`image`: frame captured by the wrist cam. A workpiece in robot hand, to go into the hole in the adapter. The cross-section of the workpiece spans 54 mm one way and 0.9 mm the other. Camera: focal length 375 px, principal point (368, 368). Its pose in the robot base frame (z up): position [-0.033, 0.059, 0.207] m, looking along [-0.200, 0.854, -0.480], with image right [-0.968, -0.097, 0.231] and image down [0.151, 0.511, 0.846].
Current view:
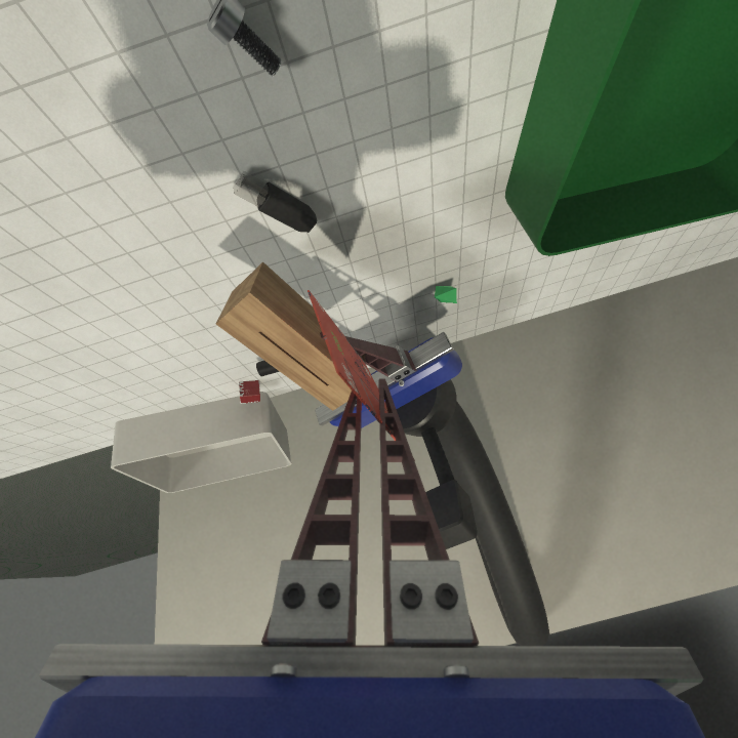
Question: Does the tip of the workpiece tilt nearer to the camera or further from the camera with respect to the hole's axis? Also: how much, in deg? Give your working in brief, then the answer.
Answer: Tip at (337, 328)
50 mm back along its center line: (357, 372)
If it were straight, that would be at (333, 390)
The difference has a component of 18.1 px nearer to the camera
At about 1.68 px/mm, that's 18.1 / 1.68 = 10.8 mm
Its back end leans asin(10.8 / 50) = 12° that way, so its tip points further from the camera
=> 12° further

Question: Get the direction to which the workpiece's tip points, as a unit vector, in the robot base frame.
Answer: [0.00, 0.50, -0.87]

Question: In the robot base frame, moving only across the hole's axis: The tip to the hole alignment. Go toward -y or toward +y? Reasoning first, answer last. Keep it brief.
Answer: Move to the right ≈ -20.9 mm, along [-0.96, 0.10, 0.27]
Move further from the camera ≈ 27.9 mm, along [0.17, 0.94, 0.29]
y: -20.9 × 0.1 + 27.9 × 0.94 = 24.1 mm
=> +y

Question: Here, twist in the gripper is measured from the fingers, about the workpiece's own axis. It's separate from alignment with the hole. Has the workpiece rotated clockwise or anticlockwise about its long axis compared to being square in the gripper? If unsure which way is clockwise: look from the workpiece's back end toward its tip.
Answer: Anticlockwise

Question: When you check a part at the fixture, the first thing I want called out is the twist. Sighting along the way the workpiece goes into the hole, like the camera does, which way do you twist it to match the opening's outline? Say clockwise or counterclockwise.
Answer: counterclockwise

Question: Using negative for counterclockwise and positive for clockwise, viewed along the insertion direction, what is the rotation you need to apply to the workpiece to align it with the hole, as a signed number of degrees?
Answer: -9°

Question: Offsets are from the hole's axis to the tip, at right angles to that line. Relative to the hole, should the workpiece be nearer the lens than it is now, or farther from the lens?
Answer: Farther

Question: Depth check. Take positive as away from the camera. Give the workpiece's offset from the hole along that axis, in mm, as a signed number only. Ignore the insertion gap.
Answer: -27.9

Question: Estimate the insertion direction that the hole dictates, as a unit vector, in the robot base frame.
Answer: [-0.22, 0.32, -0.92]

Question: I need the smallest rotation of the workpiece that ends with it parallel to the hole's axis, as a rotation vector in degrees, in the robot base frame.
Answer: [-10, 11, 6]
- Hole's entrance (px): (295, 360)
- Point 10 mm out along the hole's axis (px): (293, 371)
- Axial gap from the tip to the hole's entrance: 1.2 mm
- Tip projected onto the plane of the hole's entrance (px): (337, 326)
